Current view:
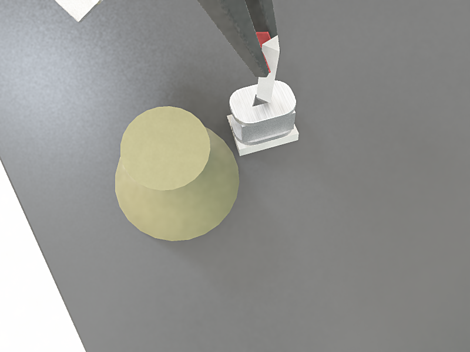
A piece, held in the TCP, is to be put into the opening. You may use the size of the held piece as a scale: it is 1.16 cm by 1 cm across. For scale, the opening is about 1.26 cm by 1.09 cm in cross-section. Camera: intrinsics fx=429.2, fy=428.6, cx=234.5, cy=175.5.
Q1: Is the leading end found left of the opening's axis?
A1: No

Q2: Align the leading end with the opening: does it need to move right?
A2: No

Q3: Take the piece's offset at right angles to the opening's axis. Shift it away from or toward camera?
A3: Toward

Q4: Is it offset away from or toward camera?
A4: Away

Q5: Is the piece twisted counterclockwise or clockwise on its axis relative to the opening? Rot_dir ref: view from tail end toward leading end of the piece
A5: Clockwise

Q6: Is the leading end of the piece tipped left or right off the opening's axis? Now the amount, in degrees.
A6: Left, 3.3°

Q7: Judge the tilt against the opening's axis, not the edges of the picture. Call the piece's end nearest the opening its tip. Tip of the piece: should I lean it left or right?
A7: Right.

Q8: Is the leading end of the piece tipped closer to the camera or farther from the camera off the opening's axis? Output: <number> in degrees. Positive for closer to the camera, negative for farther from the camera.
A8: -12.5

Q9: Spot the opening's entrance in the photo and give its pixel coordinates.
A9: [258, 101]

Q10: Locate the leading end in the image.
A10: [265, 96]

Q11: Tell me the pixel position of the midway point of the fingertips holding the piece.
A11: [268, 66]

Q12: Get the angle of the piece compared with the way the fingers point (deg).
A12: 30.2°

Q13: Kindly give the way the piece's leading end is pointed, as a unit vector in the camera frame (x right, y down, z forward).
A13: [0.00, 0.30, 0.95]

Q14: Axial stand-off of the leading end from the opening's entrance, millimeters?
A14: 3 mm

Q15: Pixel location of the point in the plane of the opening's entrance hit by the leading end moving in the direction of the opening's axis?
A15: [265, 99]

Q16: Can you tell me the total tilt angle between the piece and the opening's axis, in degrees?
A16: 13.0°
